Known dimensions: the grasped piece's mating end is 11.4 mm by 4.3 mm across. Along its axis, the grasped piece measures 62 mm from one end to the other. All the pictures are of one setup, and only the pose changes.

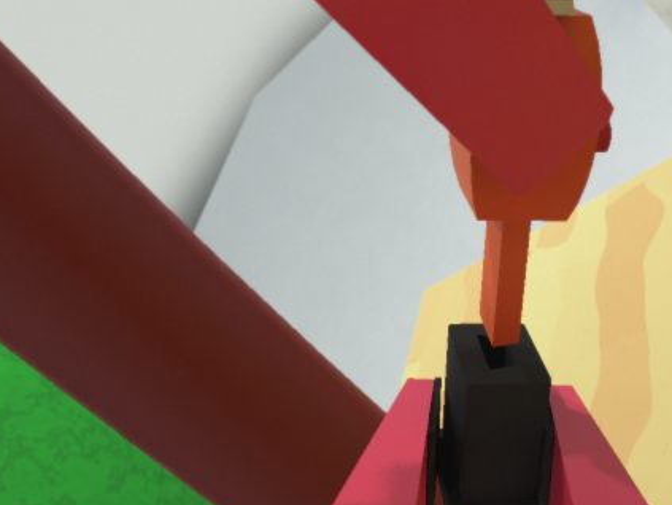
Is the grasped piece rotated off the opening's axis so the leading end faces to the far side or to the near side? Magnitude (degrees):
0 degrees
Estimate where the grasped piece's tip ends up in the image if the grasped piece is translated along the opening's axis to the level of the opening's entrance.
(497, 351)
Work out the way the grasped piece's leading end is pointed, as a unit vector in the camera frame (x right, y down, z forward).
[-0.06, 0.88, 0.47]

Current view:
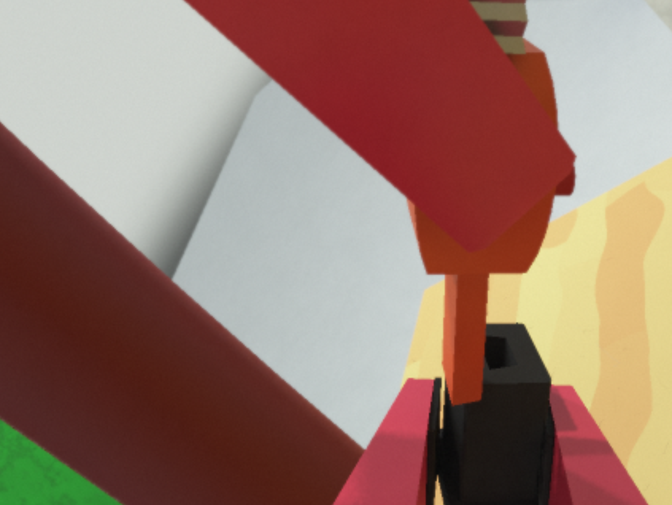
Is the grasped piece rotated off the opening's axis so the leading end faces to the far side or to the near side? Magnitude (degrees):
0 degrees
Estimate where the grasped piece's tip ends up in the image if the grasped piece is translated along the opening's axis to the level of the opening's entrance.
(461, 388)
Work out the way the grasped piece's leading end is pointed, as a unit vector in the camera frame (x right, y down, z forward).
[-0.05, 0.88, 0.47]

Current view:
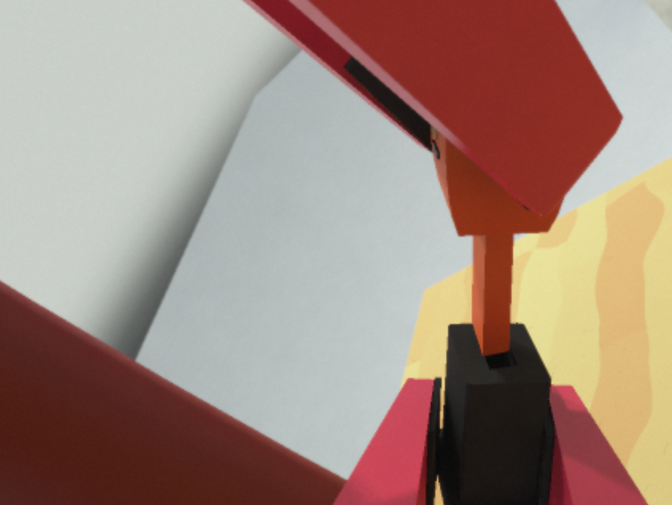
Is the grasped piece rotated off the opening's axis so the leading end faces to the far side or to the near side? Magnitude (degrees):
2 degrees to the far side
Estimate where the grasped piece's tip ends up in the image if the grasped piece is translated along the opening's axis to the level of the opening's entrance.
(489, 347)
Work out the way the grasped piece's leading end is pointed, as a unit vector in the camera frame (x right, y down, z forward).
[-0.01, 0.87, 0.50]

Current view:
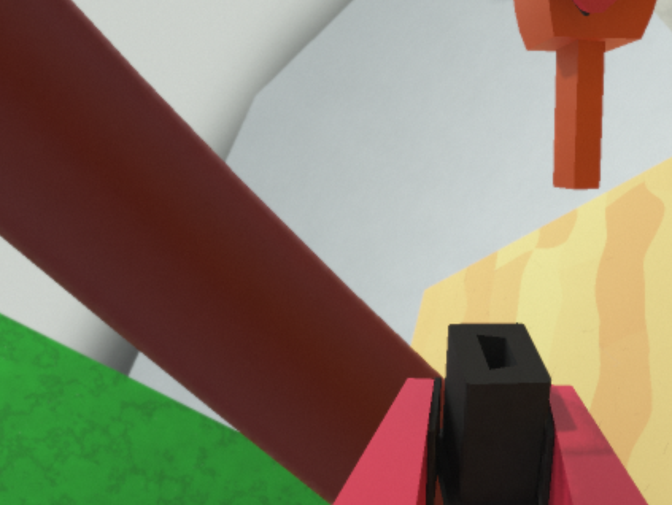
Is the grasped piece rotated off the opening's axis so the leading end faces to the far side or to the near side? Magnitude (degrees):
14 degrees to the near side
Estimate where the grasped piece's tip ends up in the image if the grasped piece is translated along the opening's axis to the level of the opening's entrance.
(558, 333)
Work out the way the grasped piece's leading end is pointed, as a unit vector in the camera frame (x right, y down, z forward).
[0.00, 0.97, 0.23]

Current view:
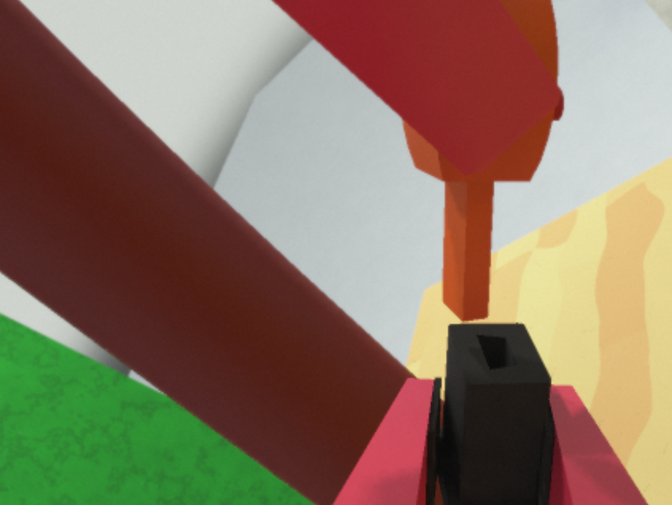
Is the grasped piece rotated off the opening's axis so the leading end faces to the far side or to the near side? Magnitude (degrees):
9 degrees to the near side
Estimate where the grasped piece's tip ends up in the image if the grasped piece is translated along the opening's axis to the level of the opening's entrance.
(462, 351)
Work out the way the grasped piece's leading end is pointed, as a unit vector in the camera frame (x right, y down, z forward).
[-0.04, 0.95, 0.32]

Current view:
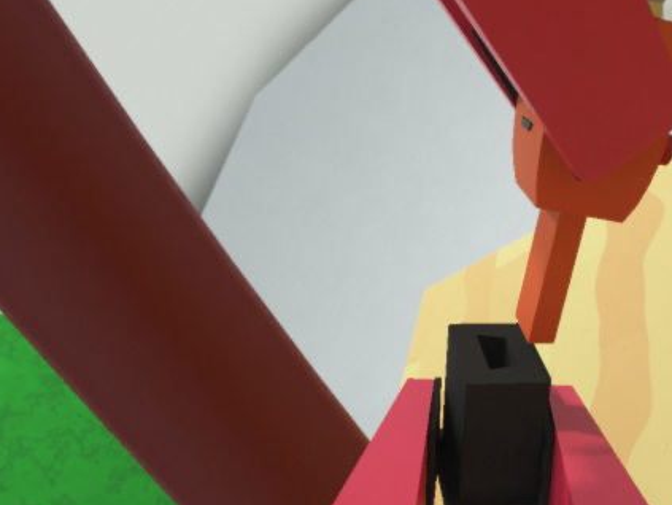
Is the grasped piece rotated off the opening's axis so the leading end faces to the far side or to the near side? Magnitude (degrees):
6 degrees to the near side
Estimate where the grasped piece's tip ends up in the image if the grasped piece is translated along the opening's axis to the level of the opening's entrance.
(531, 355)
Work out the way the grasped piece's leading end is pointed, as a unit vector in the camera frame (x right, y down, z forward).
[-0.20, 0.91, 0.38]

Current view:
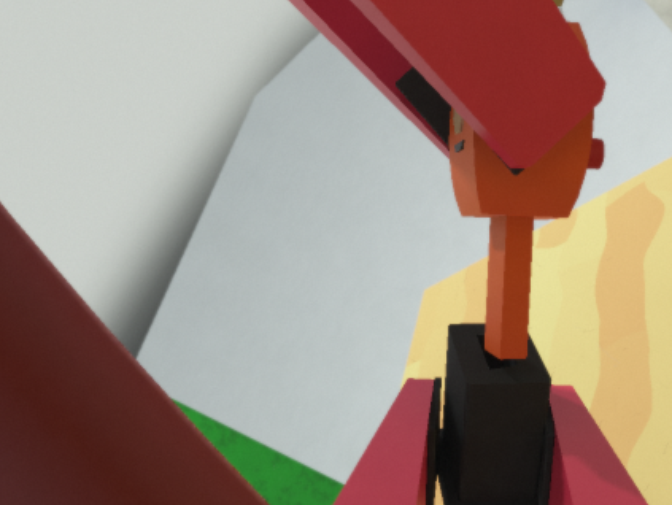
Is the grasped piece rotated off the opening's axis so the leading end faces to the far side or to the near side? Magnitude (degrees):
20 degrees to the near side
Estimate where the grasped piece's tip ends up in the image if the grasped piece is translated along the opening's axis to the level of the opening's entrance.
(504, 365)
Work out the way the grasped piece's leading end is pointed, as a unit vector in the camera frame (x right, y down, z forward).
[-0.04, 0.99, 0.13]

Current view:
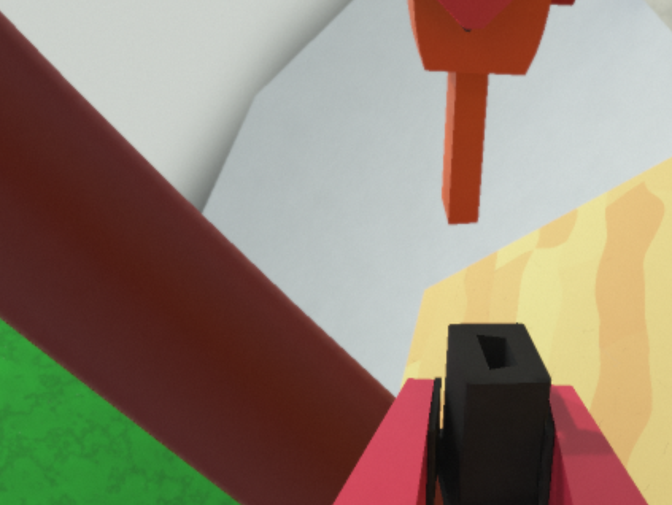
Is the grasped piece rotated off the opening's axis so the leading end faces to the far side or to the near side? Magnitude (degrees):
0 degrees
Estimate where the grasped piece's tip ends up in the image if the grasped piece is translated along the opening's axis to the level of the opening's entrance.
(451, 352)
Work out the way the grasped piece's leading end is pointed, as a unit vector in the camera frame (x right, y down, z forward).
[-0.06, 0.88, 0.47]
